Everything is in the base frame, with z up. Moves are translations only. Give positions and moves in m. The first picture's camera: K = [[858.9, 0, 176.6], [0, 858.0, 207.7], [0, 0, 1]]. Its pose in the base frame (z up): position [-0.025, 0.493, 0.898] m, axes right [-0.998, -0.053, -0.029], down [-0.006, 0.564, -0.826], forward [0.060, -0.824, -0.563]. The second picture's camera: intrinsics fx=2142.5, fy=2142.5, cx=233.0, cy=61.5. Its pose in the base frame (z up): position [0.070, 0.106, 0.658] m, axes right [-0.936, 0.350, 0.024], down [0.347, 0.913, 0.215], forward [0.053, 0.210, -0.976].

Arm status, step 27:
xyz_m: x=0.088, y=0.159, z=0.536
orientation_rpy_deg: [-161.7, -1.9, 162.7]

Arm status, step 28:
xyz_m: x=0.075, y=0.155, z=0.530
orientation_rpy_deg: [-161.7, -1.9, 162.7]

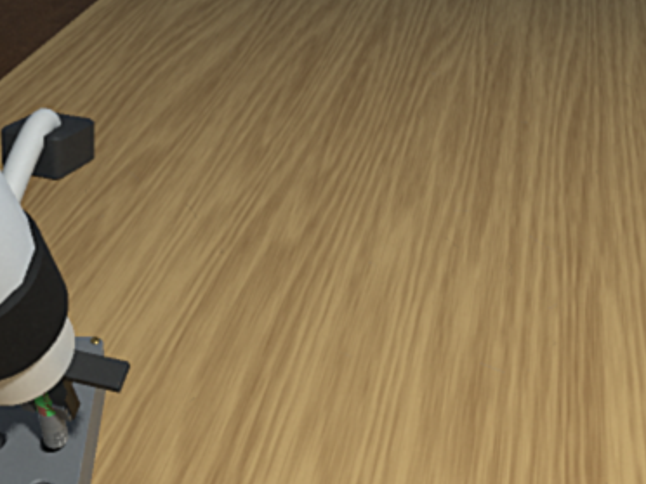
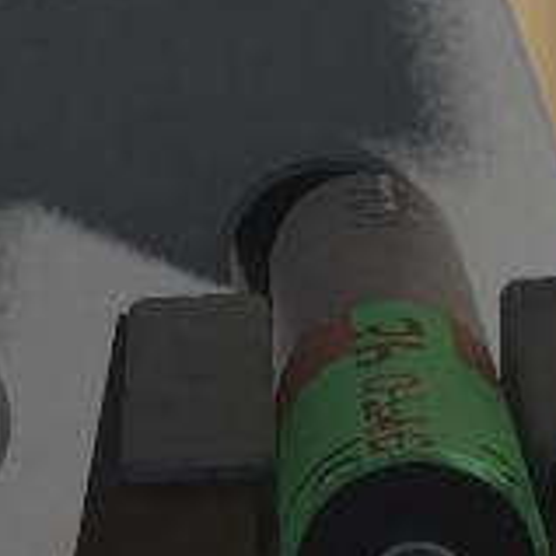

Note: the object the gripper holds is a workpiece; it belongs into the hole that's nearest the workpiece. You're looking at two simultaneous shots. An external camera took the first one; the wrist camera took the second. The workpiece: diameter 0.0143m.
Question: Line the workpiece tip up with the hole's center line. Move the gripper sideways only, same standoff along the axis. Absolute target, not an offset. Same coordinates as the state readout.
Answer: x=0.078, y=0.155, z=0.530
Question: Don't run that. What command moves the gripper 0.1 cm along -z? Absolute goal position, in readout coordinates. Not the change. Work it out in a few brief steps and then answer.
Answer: Now at x=0.075, y=0.155, z=0.530
Move by x=0.000, y=0.000, z=-0.001
x: 0.075 + 0.000 = 0.075
y: 0.155 + 0.000 = 0.155
z: 0.530 - 0.001 = 0.529
Answer: x=0.075, y=0.155, z=0.529
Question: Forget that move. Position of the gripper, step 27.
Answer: x=0.088, y=0.159, z=0.536
